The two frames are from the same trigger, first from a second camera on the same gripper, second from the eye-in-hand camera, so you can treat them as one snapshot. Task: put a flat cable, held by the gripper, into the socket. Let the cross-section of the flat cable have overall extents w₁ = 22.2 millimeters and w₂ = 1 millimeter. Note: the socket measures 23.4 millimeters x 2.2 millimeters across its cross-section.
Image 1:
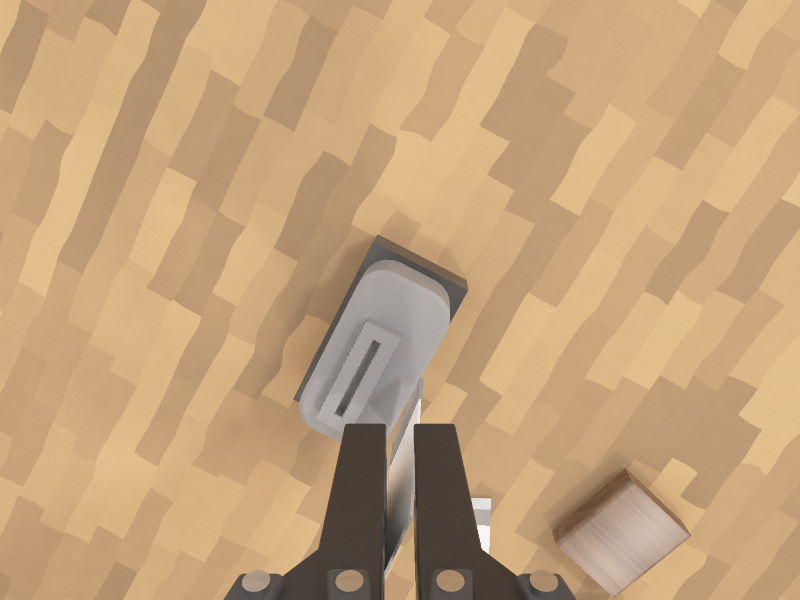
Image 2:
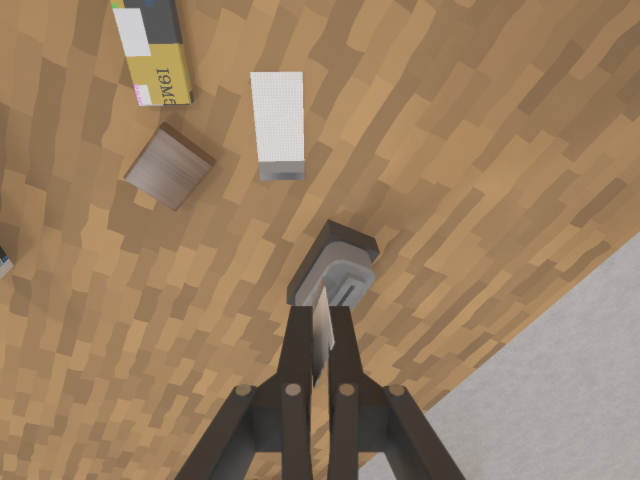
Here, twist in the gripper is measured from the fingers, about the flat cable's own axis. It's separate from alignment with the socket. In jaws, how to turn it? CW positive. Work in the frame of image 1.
-19°
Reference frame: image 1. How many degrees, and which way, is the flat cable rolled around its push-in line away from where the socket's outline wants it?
8° counterclockwise.
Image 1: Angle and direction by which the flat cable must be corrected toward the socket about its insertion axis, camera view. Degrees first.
8° clockwise
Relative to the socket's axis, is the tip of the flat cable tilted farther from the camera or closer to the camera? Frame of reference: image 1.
closer
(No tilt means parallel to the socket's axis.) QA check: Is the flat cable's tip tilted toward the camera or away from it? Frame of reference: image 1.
The tip is tilted 12° toward the camera.
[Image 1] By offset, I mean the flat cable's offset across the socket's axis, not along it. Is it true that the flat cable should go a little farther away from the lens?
No
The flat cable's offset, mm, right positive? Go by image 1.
14.9 mm
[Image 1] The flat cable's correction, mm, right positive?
-14.9 mm
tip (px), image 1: [407, 411]
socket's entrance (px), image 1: [357, 379]
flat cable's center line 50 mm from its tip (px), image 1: [393, 555]
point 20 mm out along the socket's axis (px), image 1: [347, 408]
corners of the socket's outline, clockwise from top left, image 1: [373, 340], [380, 344], [341, 417], [334, 413]
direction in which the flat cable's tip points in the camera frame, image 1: [0.07, -0.43, 0.90]
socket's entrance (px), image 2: [342, 301]
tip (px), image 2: [315, 295]
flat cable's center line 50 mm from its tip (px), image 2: [323, 366]
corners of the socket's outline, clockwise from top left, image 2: [351, 285], [355, 286], [333, 317], [329, 316]
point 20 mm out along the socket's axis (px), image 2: [346, 331]
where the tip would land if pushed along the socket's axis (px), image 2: [315, 291]
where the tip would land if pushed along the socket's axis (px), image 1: [408, 407]
